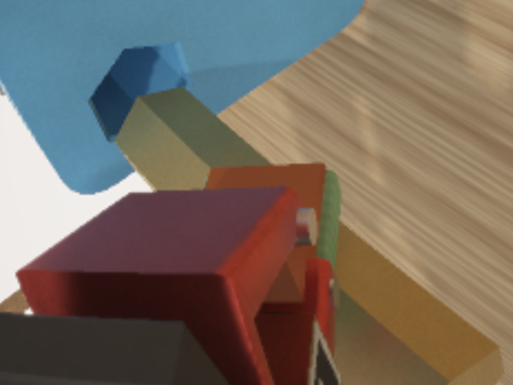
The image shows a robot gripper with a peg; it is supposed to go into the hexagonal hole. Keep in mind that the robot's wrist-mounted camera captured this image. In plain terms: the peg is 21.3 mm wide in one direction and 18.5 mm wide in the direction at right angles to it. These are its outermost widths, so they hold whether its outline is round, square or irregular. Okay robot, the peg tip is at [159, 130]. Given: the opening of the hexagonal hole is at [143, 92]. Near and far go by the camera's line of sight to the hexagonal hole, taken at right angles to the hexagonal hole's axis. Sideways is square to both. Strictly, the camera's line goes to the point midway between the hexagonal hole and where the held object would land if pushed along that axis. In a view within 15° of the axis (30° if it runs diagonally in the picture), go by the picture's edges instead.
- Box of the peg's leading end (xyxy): [117, 87, 199, 171]
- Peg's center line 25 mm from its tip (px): [221, 192]
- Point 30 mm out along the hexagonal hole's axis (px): [220, 174]
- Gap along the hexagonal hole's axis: 7.8 mm
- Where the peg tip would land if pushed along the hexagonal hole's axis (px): [141, 110]
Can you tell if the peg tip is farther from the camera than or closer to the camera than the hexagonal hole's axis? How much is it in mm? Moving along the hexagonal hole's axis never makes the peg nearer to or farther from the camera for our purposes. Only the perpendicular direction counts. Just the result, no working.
3.7 mm farther
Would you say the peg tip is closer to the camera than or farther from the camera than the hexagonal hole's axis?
Farther
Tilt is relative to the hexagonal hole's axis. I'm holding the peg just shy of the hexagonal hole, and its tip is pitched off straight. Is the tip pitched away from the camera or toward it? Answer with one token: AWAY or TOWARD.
AWAY
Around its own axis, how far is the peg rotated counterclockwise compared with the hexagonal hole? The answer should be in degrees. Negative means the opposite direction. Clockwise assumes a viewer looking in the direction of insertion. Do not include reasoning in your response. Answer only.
6
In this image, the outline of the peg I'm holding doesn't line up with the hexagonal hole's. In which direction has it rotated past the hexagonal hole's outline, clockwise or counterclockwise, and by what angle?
Counterclockwise, 6°.
